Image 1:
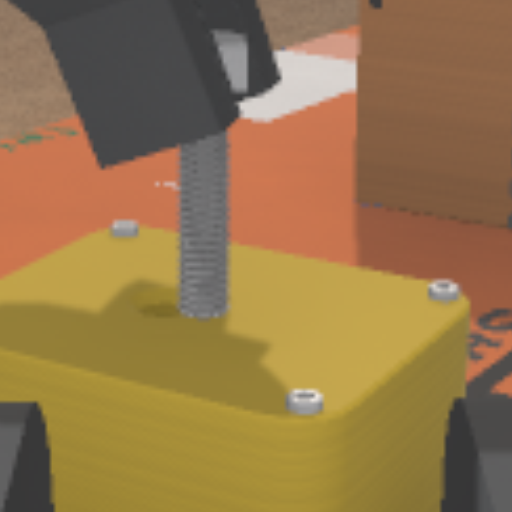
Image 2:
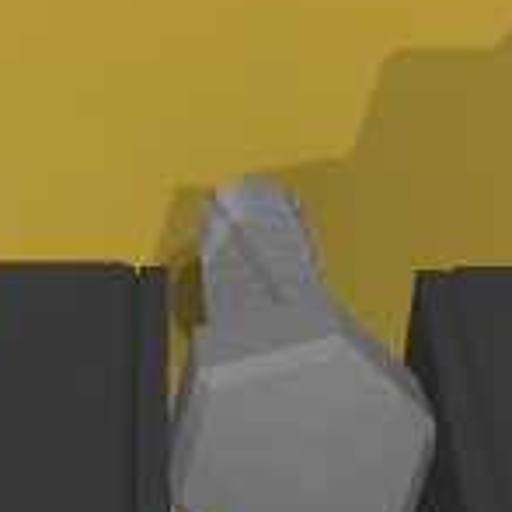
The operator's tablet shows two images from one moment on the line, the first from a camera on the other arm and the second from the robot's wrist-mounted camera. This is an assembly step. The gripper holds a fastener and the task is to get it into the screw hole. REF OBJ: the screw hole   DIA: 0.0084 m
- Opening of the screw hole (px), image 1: (165, 302)
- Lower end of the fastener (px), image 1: (203, 309)
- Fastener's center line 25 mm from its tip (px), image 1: (203, 151)
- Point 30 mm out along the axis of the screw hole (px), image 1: (164, 113)
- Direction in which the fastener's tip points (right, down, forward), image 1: [0.00, 0.95, 0.31]
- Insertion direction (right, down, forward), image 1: [0.00, 0.95, 0.31]
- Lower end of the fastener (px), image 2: (250, 225)
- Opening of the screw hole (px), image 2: (225, 309)
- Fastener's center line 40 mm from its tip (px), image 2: (297, 453)
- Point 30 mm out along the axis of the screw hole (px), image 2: (248, 484)
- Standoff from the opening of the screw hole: 0.1 mm
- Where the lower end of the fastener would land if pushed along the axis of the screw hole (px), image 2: (250, 224)
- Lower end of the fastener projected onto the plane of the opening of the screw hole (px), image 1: (203, 310)
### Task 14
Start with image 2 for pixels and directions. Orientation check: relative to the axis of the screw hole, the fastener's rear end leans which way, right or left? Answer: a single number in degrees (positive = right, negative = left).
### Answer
0
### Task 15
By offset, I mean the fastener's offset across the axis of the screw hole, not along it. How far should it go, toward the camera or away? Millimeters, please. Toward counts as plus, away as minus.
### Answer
-6.3 mm
